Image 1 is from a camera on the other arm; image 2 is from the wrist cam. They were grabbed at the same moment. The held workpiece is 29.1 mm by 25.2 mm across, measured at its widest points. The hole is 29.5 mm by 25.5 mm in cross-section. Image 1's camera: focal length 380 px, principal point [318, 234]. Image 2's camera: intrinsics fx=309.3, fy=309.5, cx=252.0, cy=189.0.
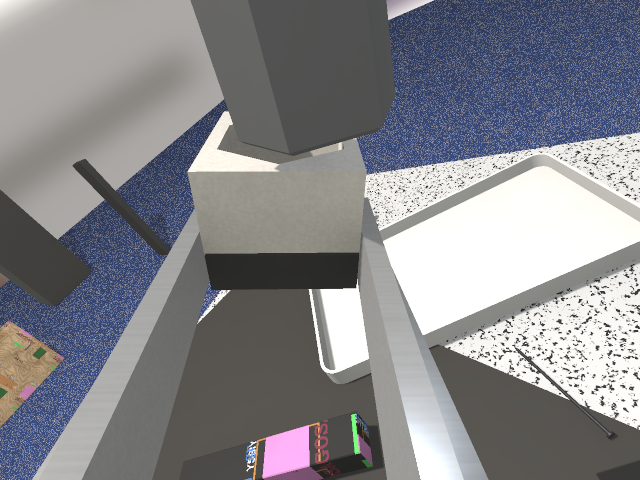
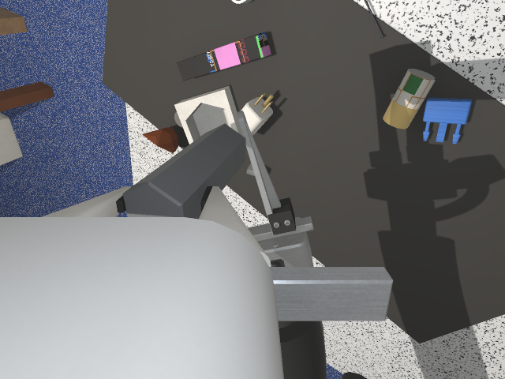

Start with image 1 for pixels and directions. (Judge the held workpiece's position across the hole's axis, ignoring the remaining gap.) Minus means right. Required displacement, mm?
7.2 mm
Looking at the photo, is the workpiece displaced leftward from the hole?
No
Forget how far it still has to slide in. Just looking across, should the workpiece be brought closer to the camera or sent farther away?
farther away
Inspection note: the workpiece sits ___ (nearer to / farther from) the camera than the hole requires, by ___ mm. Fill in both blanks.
Nearer to, 13.2 mm
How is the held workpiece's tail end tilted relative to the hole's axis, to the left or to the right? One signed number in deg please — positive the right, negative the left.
-12
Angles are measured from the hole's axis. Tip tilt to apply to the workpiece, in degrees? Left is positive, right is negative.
+12°
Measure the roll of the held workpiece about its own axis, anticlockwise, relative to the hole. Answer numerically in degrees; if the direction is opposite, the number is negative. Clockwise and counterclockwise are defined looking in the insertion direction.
-19
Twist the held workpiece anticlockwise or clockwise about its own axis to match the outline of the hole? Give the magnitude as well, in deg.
anticlockwise, 19 degrees
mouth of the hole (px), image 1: [282, 136]
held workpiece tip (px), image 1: [319, 123]
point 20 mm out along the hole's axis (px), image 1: [277, 32]
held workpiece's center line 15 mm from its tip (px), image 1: [299, 30]
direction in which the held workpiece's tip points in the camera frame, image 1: [0.21, 0.81, 0.55]
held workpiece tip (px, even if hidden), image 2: [225, 146]
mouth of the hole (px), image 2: [209, 126]
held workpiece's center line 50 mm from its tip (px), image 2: [187, 183]
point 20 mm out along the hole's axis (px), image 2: [201, 135]
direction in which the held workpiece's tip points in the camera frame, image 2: [0.28, -0.45, 0.85]
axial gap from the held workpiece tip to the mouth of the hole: 7.1 mm
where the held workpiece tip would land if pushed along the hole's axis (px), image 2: [227, 143]
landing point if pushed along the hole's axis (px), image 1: [318, 160]
